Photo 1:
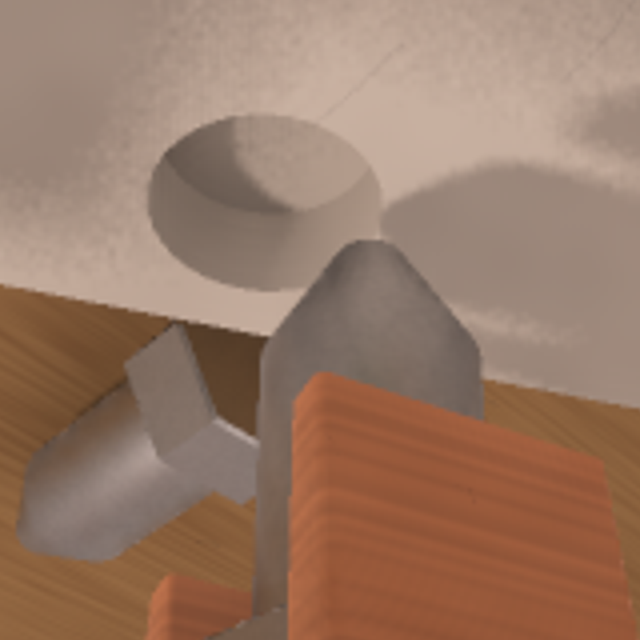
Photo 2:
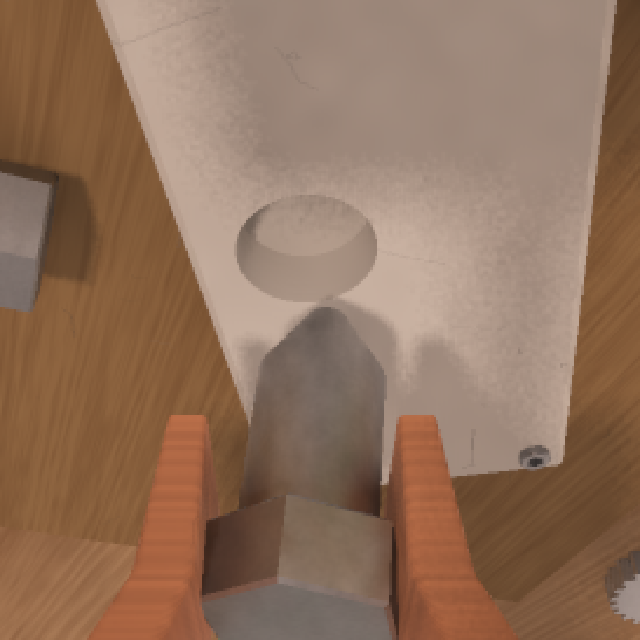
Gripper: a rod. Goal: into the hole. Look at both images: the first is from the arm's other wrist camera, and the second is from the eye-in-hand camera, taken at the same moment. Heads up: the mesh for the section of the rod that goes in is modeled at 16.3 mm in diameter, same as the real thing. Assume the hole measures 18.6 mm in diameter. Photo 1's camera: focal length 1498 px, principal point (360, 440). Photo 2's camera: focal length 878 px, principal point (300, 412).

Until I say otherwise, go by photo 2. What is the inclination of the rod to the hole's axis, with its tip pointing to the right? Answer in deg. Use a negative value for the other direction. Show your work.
Tip at (327, 320)
30 mm back along its center line: (308, 519)
If it were straight, that would be at (338, 513)
The difference has a component of 30.9 px to the left
At about 8.79 px/mm, that's 30.9 / 8.79 = 3.5 mm
Its tail end leans asin(3.5 / 30) = 7° that way, so its tip points to the right
Answer: 7
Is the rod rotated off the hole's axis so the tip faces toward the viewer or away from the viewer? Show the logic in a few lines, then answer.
If it were straight, the rod would be seen about 46° from end-on
It's seen about 49° from end-on
Its tail end leans 49 - 46 = 3° away from the viewer, so its tip points toward the viewer
Answer: toward
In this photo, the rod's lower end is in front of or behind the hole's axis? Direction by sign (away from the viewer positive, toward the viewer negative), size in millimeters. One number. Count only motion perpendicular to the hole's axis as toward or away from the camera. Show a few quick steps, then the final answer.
Photo 2: tip at (327, 320), hole at (306, 252)
Photo 1: tip at (369, 261), hole at (265, 208)
Let g be the gap along the axis, d the offset away from photo 2's camera, and s the offset to the right in photo 2
s ≈ 2.2 mm
In photo 2 it looks 9.2 mm out along the axis: 0.67 g + 0.74 d - 0.01 s = 9.2
In photo 1 it looks 8.2 mm across the axis (right is positive): 0.95 d + 0.32 s = 8.2
Solving: g = 5.0 mm, d = 7.9 mm
Answer: 7.9
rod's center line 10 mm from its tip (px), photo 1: (370, 368)
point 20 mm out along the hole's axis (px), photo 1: (257, 401)
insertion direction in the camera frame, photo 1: [-0.01, -0.78, 0.63]
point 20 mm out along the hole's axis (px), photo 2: (311, 368)
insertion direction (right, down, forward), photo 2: [-0.02, -0.79, 0.61]
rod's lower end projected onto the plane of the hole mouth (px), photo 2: (325, 294)
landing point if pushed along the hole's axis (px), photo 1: (368, 217)
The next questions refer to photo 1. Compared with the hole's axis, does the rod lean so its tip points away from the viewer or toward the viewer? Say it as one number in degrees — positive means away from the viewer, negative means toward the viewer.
-7
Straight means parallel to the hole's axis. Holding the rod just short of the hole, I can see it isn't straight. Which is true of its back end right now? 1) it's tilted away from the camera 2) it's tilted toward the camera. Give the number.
1
